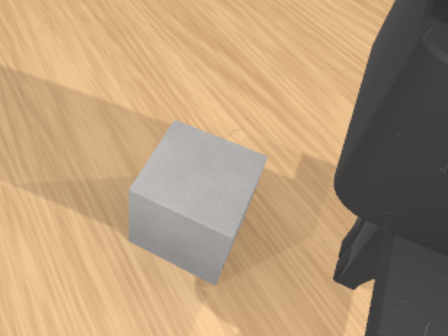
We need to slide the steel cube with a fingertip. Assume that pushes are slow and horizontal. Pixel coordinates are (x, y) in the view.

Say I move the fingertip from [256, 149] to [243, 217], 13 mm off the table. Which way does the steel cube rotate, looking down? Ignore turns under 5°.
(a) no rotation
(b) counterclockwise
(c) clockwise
c
